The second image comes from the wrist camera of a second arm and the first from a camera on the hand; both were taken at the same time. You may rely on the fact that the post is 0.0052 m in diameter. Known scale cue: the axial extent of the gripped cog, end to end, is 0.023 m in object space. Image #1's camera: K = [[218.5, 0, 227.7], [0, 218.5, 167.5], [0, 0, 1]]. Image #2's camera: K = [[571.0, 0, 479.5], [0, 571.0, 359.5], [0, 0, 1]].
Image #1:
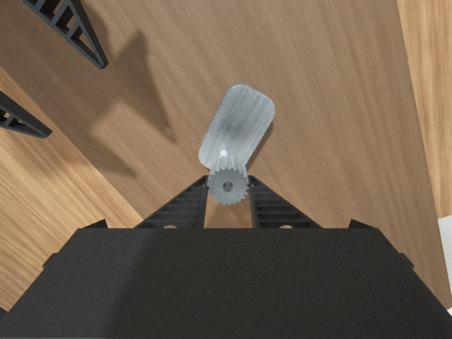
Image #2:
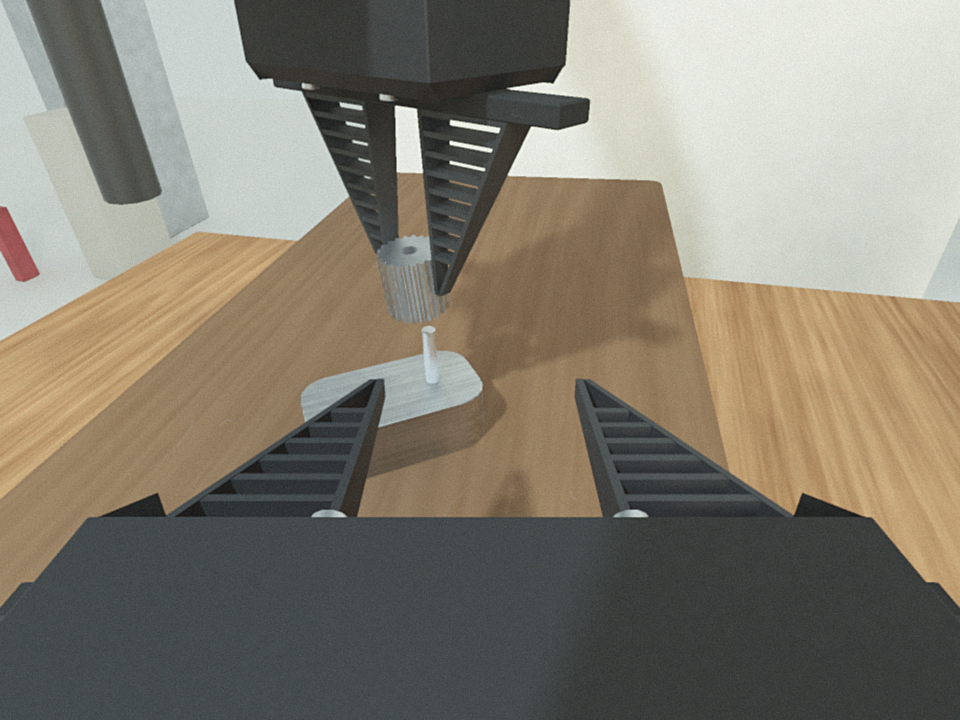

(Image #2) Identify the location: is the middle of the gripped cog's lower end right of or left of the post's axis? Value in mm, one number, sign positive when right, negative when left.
-2.7
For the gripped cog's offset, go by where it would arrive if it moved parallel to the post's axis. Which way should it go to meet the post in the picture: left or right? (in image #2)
Right
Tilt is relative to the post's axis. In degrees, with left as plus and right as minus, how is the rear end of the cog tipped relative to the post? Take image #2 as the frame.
+4°
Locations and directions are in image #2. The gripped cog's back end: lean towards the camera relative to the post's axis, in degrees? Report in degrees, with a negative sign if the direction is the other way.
+4
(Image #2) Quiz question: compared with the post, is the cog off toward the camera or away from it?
Away from it
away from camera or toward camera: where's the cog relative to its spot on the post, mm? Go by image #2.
away from camera, 2.3 mm
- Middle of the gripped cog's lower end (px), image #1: [228, 171]
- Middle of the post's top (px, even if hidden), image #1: [223, 166]
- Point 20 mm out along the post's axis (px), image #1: [222, 180]
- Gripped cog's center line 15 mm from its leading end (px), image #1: [228, 180]
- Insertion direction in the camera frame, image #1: [0.00, -0.44, 0.90]
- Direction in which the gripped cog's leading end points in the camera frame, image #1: [0.01, -0.35, 0.94]
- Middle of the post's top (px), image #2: [428, 329]
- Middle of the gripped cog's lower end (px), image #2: [418, 306]
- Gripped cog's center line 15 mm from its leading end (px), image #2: [412, 271]
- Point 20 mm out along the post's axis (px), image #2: [424, 281]
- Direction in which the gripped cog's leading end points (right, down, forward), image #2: [0.08, 0.78, 0.62]
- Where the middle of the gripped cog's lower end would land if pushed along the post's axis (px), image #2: [420, 326]
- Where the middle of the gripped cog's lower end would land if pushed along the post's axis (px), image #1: [228, 165]
